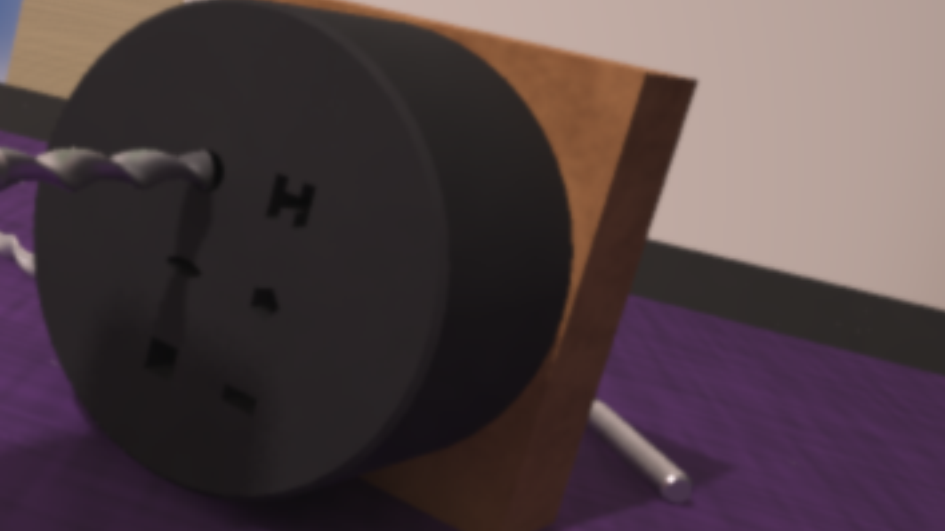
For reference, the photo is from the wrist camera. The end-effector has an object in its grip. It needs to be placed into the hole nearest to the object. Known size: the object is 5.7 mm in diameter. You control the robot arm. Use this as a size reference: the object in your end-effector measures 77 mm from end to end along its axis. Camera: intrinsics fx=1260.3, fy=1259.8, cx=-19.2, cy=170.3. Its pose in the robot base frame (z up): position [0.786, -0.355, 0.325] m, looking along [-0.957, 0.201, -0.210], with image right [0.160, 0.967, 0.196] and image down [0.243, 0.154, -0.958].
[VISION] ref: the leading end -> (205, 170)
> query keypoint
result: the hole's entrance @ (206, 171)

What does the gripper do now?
It's lined up and straight, so slide it straight in.
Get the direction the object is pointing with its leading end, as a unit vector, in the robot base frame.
[-0.54, 0.84, 0.00]
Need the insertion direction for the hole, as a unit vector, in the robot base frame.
[-0.54, 0.84, 0.00]
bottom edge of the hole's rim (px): (206, 192)
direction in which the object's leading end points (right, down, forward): [0.73, 0.00, 0.68]
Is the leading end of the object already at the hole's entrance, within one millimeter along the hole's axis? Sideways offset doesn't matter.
yes
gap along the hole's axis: 0.2 mm
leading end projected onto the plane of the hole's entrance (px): (206, 170)
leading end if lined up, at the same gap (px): (206, 171)
